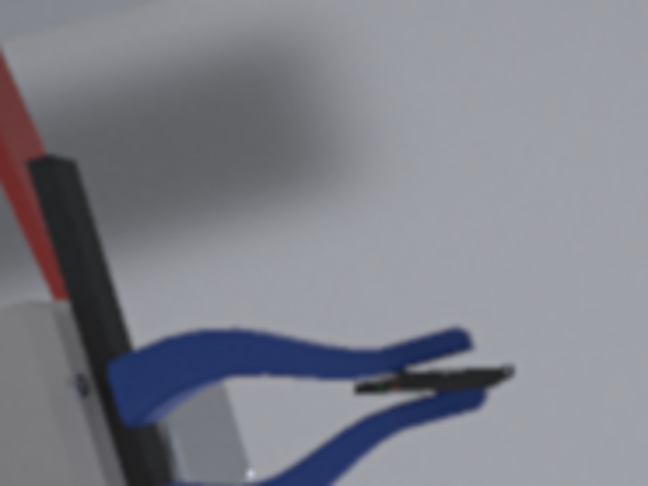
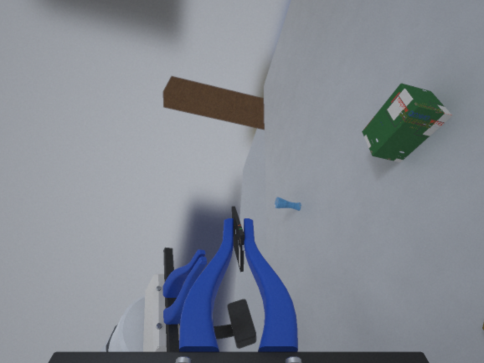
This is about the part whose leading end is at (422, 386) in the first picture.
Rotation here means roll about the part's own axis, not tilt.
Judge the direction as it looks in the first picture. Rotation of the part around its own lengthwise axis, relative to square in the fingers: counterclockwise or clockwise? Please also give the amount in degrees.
clockwise, 13°
